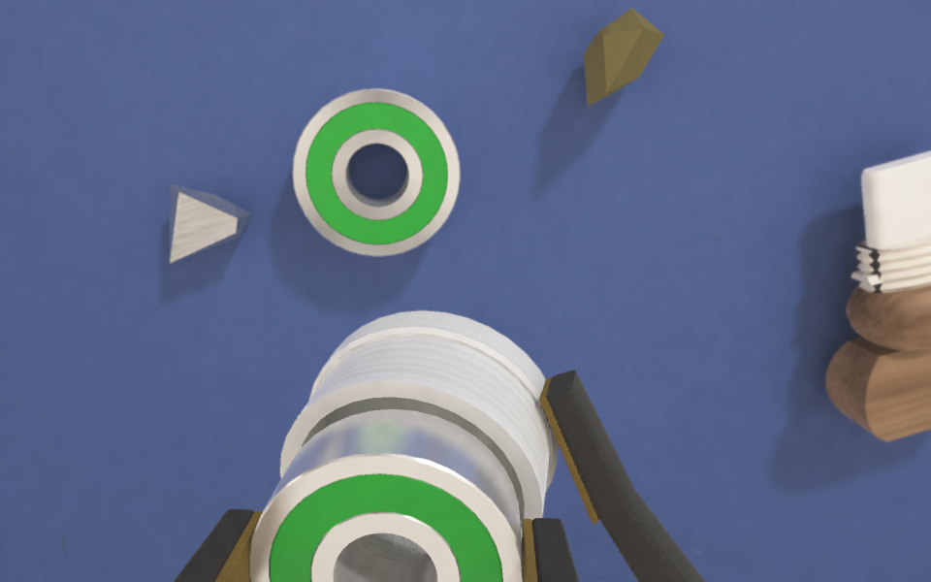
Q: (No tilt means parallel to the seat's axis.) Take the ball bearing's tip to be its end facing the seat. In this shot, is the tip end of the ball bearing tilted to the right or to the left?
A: It's tilted to the left.

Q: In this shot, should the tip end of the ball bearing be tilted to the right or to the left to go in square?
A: It should be tilted to the right.

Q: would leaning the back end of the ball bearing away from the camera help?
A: yes

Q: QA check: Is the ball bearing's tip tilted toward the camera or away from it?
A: The tip is tilted 12° away from the camera.
